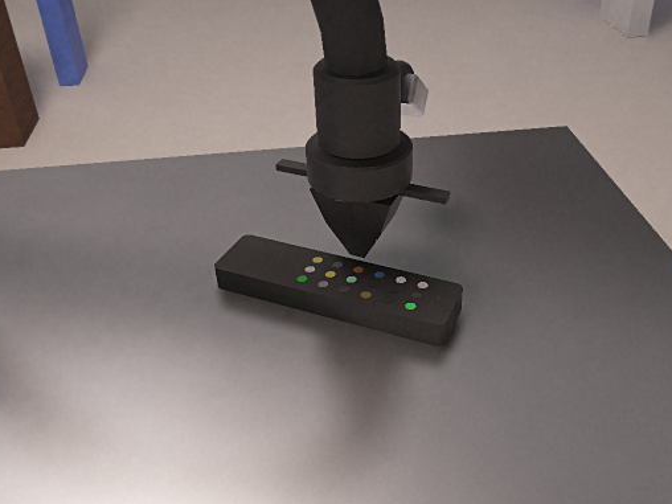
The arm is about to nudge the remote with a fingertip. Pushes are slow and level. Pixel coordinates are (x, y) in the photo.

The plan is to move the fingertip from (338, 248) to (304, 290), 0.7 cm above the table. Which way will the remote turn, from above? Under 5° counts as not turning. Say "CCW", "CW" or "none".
CCW
